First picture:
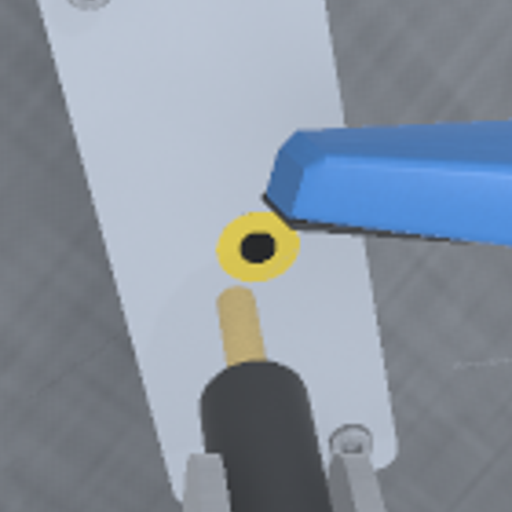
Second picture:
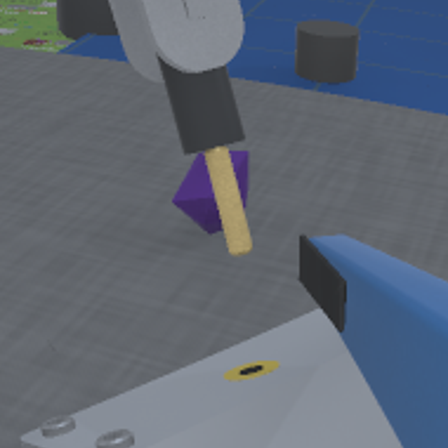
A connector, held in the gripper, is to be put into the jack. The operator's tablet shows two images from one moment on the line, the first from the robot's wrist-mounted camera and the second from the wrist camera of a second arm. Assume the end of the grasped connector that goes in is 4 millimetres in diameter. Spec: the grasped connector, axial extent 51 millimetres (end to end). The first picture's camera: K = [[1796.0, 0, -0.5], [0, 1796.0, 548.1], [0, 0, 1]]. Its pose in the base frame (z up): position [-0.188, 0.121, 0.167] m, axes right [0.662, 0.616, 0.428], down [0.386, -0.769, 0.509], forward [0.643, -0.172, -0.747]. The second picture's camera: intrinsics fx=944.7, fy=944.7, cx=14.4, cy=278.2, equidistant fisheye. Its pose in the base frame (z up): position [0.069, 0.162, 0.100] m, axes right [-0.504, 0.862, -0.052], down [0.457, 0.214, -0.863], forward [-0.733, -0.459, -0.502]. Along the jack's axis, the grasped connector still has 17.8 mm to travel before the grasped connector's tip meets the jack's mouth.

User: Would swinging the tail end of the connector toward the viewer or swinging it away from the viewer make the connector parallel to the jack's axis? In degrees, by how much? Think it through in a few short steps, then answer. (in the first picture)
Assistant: Tip at x=235, y=299
30 mm back along its center line: x=267, y=484
If it were straight, that would be at x=267, y=484
The difference has a component of 0.0 px toward the viewer
At about 8.35 px/mm, that's 0.0 / 8.35 = 0.0 mm
Its tail end leans asin(0.0 / 30) = 0° that way
=> 0 degrees

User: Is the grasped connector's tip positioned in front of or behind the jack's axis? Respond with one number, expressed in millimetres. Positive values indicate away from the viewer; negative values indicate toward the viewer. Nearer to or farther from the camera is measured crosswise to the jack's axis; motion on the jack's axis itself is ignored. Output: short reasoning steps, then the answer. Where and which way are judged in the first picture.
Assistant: The first picture: tip at x=235, y=299, jack at x=257, y=247
The second picture: tip at x=242, y=253, jack at x=251, y=370
Let g be the gap along the axis, d the offset away from the first picture's camera, and s the offset to the right in the first picture
s ≈ -3.4 mm
In the first picture it looks 4.7 mm out along the axis: 0.55 g + 0.84 d + 0.01 s = 4.7
In the second picture it looks 18.8 mm out along the axis: 0.96 g - 0.15 d - 0.22 s = 18.8
Solving: g = 17.9 mm, d = -6.1 mm
=> -6.1
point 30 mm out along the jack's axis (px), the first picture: x=289, y=409
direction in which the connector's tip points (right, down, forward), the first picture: [0.00, -0.67, 0.75]
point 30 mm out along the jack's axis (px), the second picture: x=207, y=188
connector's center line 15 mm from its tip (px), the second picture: x=219, y=164
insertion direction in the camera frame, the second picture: [0.27, 0.96, 0.11]
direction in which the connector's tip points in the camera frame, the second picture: [0.27, 0.96, 0.11]
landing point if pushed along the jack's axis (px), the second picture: x=266, y=356
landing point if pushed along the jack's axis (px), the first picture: x=219, y=208
